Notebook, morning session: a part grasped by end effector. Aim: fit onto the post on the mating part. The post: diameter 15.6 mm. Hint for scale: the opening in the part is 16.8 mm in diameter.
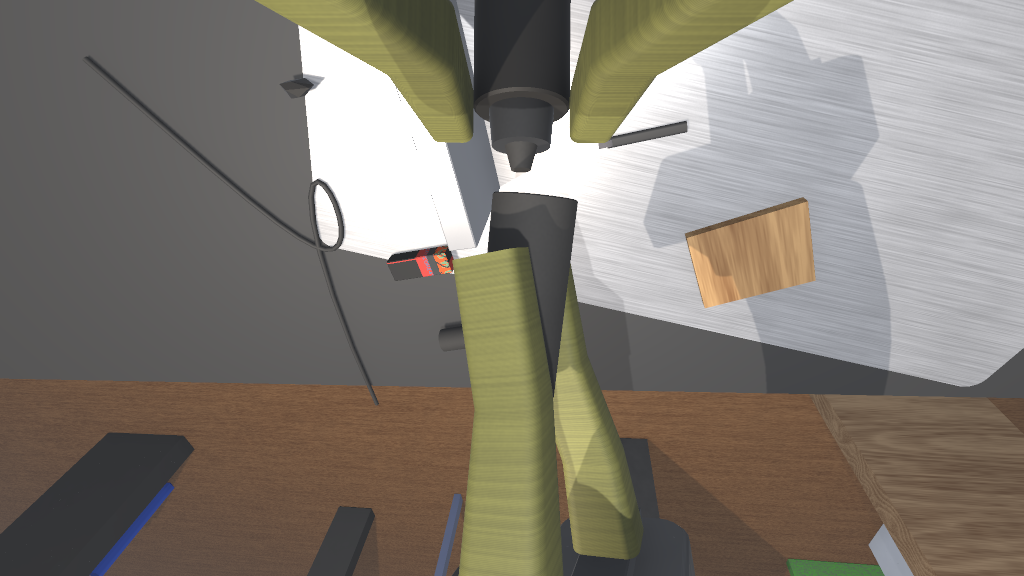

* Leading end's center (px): (535, 196)
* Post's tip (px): (520, 170)
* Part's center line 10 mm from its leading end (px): (530, 241)
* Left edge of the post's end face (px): (511, 170)
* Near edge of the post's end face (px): (520, 167)
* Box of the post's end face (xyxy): [511, 167, 530, 172]
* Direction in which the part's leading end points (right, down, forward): [0.10, -0.98, -0.15]
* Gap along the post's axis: 0.0076 m
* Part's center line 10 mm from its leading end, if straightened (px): (534, 241)
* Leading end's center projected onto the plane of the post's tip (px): (535, 162)

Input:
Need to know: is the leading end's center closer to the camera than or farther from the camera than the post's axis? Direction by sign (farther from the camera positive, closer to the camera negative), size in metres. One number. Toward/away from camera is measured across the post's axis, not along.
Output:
-0.0065

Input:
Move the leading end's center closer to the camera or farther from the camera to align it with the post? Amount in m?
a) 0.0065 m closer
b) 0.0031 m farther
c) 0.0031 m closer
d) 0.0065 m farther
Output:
d

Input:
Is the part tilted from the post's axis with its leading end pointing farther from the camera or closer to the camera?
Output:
Closer

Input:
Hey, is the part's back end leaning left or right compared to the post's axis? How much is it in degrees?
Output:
5.6° left

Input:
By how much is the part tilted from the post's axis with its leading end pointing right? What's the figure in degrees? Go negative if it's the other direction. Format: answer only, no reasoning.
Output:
5.6
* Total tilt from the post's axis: 9.8°
